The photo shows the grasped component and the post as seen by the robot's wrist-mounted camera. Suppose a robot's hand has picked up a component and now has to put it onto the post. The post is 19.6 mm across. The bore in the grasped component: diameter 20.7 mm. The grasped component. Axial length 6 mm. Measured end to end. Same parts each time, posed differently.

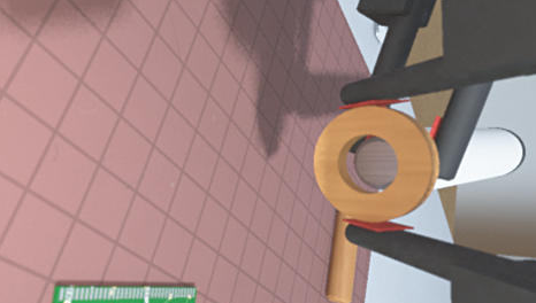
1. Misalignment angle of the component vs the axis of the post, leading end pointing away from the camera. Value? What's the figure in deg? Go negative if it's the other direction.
0
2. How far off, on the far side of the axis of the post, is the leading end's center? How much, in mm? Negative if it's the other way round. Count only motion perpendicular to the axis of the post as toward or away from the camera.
0.0
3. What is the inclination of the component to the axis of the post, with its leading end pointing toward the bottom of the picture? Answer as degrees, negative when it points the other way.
0
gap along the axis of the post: 2.3 mm

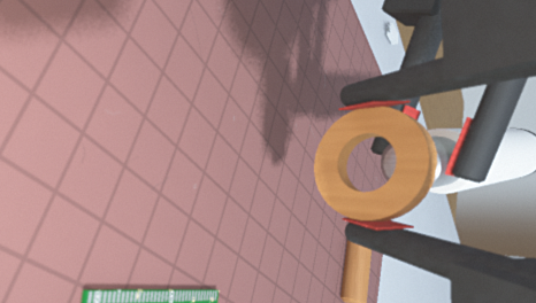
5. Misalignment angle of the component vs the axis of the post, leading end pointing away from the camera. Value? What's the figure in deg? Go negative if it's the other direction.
-1
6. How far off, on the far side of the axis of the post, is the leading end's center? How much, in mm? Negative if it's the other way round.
6.8
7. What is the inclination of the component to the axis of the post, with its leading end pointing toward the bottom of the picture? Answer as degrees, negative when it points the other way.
13
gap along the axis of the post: 8.7 mm

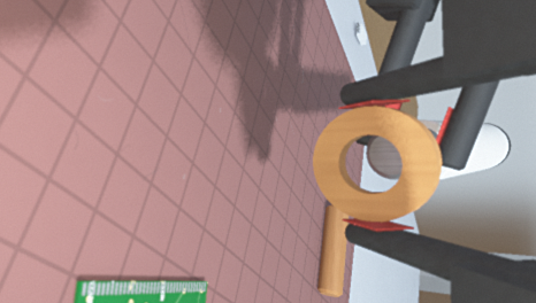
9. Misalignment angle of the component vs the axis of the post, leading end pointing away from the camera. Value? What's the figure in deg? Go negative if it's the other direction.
2
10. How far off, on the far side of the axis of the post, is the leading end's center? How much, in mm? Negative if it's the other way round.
3.1
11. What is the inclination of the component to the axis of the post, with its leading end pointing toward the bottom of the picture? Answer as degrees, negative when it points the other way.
-2
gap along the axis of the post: 7.5 mm

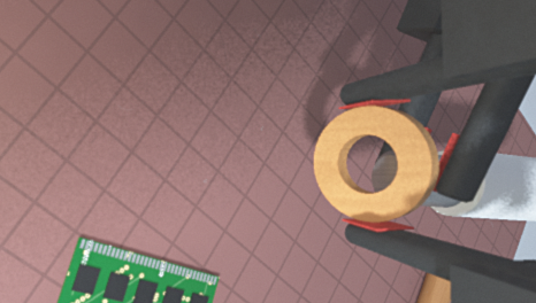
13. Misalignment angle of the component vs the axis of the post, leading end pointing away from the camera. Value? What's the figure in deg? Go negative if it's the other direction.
21
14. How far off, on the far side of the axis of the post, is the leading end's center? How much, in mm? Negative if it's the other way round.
-1.0
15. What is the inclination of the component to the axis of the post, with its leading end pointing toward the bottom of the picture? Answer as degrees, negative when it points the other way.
-6
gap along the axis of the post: 7.5 mm

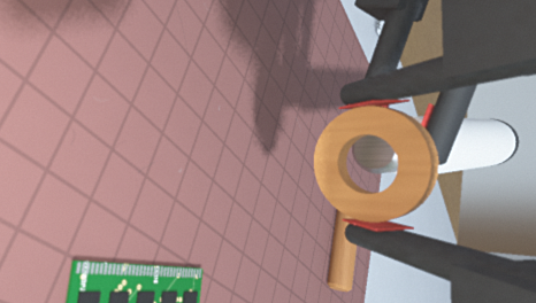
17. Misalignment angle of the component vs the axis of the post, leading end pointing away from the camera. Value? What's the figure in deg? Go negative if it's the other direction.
0
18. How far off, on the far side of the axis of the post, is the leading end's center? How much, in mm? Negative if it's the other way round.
-5.2
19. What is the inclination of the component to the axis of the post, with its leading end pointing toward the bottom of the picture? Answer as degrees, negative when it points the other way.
0
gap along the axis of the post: 11.1 mm

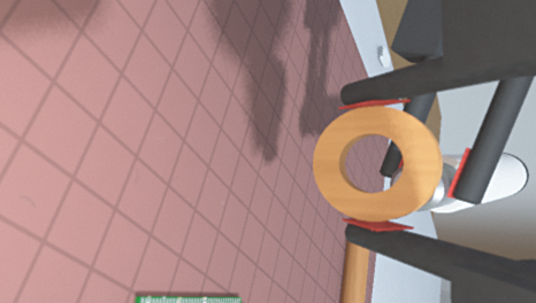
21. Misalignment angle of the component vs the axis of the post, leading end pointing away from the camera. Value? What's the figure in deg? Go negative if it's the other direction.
7
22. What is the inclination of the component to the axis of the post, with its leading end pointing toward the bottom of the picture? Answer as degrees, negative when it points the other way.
3
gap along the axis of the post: 32.1 mm
